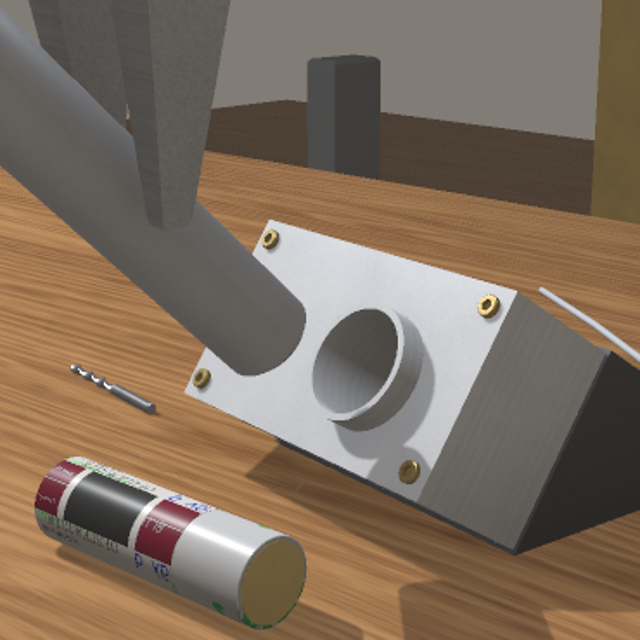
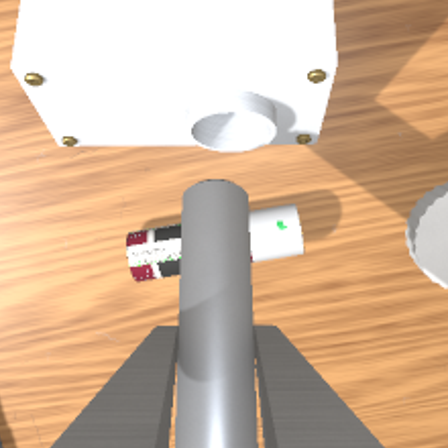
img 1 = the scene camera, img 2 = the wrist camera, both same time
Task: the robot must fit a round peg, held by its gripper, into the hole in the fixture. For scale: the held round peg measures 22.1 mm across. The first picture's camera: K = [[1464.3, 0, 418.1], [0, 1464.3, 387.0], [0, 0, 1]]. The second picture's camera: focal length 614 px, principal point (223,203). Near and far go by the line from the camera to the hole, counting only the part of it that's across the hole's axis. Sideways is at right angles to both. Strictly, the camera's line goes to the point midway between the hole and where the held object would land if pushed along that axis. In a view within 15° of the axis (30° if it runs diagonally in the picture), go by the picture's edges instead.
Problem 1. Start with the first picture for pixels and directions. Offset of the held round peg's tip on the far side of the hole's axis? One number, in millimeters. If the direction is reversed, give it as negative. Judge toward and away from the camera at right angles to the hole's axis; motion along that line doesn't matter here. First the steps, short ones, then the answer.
The first picture: tip at (271,340), hole at (354,360)
The second picture: tip at (215,194), hole at (231,132)
Let g be the gap along the axis, d the offset away from the first picture's camera, and s the offset downward in the first picture
s ≈ 5.3 mm
In the first picture it looks 18.8 mm out along the axis: 0.76 g + 0.65 d - 0.01 s = 18.8
In the second picture it looks -5.4 mm across the axis (right is positive): -1.0 d - 0.08 s = -5.4
Solving: g = 20.6 mm, d = 5.0 mm
Answer: +5.0
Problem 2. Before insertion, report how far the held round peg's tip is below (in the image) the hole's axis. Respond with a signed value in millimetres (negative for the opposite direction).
+5.3
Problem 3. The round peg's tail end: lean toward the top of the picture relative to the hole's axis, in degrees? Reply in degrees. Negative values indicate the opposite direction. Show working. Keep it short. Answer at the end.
Tip at (271,340)
50 mm back along its center line: (130,209)
If it were straight, that would be at (103,247)
The difference has a component of 46.5 px toward the top of the picture
At about 4.82 px/mm, that's 46.5 / 4.82 = 9.6 mm
Its tail end leans asin(9.6 / 50) = 11° that way, so its tip points toward the bottom of the picture
Answer: +11
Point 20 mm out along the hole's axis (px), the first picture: (296,327)
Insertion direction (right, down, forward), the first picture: [0.63, 0.36, 0.69]
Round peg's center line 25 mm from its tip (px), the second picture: (215,261)
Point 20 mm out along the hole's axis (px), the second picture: (231,186)
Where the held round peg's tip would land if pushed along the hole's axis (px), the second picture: (215,139)
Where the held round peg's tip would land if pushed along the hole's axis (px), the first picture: (331,373)
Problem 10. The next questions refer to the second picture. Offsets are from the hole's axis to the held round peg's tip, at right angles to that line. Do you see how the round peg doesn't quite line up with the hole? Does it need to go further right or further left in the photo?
It needs to go further right.
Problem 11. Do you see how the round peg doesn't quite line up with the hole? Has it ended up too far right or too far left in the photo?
It's ended up too far left.
